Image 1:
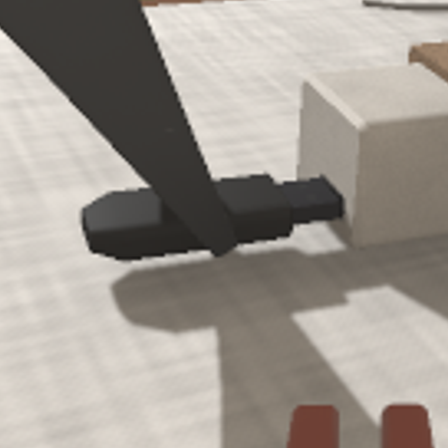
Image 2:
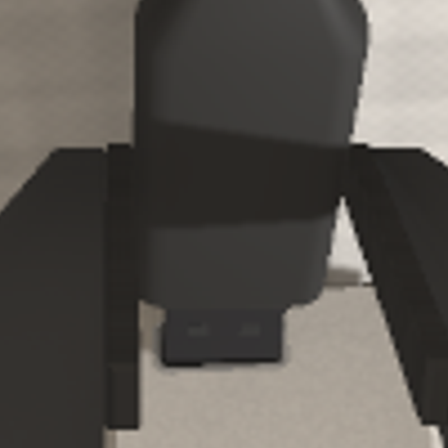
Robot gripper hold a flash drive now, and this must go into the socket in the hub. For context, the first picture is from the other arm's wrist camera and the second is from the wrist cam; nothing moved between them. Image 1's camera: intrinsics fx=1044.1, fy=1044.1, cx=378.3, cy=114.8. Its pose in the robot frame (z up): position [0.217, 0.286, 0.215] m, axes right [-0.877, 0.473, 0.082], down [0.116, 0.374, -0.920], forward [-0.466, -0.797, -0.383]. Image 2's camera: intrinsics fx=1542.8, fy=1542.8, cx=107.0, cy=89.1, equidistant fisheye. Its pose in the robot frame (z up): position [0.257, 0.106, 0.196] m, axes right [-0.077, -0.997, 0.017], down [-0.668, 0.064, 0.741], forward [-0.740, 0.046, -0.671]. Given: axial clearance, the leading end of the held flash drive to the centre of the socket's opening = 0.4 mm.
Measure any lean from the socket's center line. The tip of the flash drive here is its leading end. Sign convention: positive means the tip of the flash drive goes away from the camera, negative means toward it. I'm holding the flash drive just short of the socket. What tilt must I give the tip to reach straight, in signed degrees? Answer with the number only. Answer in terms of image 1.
2
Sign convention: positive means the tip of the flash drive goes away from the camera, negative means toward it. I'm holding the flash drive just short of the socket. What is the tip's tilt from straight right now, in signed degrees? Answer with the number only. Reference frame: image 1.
-2
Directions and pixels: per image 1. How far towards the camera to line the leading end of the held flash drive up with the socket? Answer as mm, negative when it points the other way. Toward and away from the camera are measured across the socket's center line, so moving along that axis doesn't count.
0.0
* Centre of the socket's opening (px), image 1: (332, 197)
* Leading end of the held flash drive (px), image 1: (330, 197)
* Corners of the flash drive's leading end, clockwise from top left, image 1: (321, 176), (341, 201), (340, 219), (320, 194)
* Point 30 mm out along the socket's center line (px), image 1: (201, 216)
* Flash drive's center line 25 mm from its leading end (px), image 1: (221, 212)
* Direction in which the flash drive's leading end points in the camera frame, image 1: [0.91, -0.09, 0.40]
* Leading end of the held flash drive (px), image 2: (220, 342)
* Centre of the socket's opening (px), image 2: (220, 344)
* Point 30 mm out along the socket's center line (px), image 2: (228, 162)
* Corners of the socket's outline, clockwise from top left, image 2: (158, 325), (279, 321), (283, 363), (160, 368)
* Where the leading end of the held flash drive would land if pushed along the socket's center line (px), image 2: (219, 344)
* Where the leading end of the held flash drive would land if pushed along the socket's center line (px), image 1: (332, 197)
